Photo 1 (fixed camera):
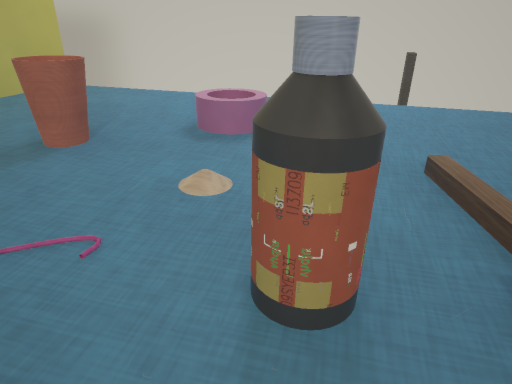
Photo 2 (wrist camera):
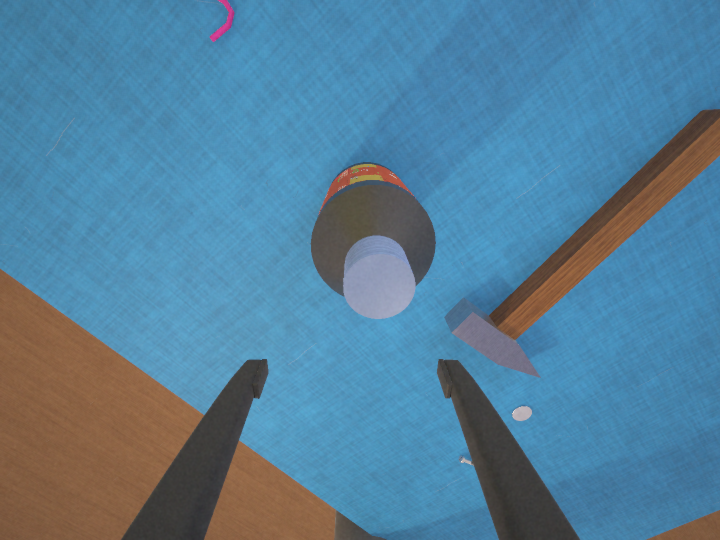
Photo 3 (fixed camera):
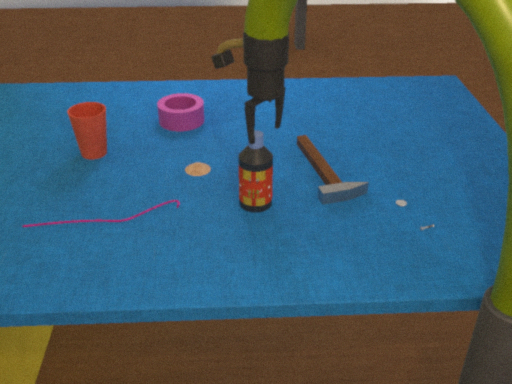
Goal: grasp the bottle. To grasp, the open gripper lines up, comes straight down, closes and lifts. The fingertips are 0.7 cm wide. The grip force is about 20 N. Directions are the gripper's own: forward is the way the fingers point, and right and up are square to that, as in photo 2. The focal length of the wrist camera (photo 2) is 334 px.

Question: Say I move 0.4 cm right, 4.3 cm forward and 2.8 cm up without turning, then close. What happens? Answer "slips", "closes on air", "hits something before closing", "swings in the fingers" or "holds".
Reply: holds

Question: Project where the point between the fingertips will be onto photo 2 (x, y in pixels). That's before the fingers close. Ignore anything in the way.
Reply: (361, 258)

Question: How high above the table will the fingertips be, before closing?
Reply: 11.8 cm

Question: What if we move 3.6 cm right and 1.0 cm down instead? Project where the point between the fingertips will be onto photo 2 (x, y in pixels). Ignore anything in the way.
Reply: (441, 386)

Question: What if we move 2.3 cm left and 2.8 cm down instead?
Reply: (297, 417)

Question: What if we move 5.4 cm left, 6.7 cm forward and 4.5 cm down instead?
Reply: (265, 352)
